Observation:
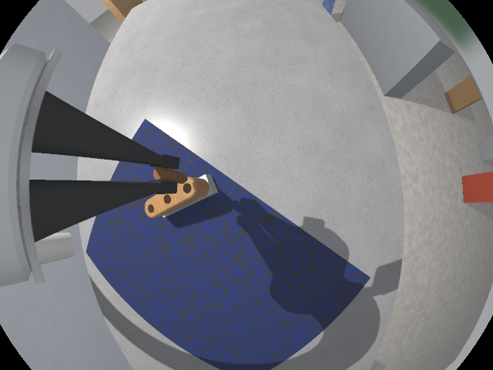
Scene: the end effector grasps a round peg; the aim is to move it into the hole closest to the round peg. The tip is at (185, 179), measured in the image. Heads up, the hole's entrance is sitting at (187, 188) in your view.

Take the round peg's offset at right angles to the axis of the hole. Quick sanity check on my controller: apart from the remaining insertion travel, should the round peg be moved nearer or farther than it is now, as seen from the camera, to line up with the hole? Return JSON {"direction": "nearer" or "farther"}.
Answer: {"direction": "farther"}

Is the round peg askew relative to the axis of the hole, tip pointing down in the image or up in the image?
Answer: Down

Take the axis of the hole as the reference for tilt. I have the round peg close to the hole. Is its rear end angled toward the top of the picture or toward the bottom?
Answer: Top

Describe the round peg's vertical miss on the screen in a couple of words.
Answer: Too far up

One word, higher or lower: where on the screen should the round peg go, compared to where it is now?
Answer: lower

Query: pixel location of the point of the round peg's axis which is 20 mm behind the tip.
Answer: (173, 176)

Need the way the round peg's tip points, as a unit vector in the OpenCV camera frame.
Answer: [0.24, 0.07, 0.97]

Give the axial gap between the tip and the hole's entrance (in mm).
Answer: 8.5 mm

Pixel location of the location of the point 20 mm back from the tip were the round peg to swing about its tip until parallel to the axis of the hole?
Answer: (173, 178)

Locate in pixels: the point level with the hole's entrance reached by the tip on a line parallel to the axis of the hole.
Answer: (190, 179)
